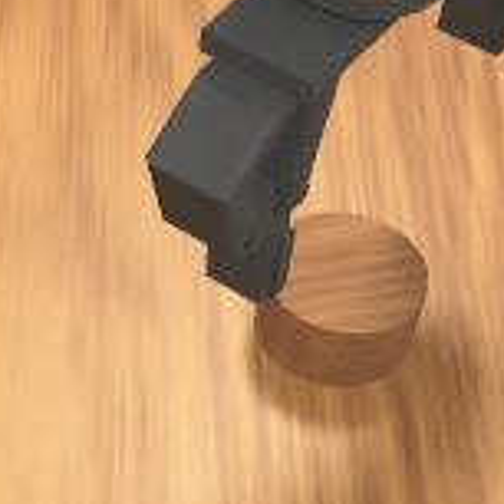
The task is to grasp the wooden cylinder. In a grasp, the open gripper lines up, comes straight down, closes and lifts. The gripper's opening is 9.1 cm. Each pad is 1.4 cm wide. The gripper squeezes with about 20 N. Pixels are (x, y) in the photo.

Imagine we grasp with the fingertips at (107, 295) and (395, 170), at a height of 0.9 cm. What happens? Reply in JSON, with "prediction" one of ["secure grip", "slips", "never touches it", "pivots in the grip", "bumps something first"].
{"prediction": "never touches it"}
